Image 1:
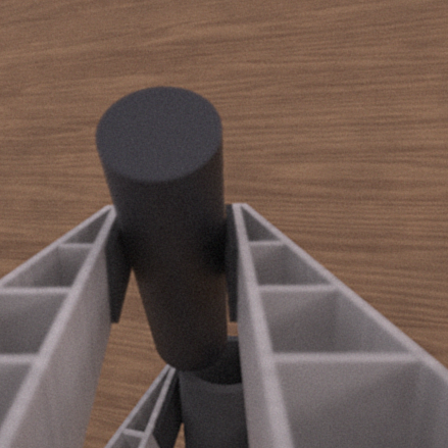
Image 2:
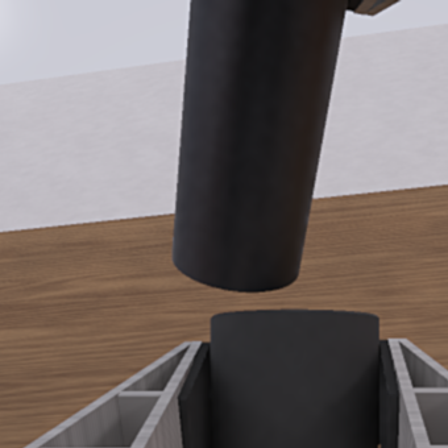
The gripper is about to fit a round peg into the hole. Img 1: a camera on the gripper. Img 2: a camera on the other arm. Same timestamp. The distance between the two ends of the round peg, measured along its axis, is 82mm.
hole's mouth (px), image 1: (226, 361)
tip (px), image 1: (190, 336)
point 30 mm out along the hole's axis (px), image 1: (222, 264)
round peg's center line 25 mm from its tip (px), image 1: (184, 294)
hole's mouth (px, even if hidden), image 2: (294, 316)
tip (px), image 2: (236, 262)
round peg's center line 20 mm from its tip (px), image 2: (252, 136)
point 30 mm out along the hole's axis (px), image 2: (295, 130)
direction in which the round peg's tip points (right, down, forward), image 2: [-0.15, 0.81, 0.56]
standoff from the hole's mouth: 8.4 mm
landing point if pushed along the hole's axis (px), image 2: (236, 315)
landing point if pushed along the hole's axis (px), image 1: (192, 361)
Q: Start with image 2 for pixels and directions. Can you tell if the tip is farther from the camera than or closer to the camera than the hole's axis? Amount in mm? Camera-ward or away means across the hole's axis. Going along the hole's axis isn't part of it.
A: 2.1 mm closer
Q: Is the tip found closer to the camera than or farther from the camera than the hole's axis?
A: closer
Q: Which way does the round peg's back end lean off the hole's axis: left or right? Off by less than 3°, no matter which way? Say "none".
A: right
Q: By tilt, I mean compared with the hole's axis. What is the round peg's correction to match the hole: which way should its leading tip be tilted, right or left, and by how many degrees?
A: Right, 8 degrees
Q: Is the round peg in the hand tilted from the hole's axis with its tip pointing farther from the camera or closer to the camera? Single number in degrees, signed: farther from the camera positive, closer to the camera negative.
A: +33
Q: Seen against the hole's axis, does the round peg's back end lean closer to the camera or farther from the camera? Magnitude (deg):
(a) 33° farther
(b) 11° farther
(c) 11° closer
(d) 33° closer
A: d
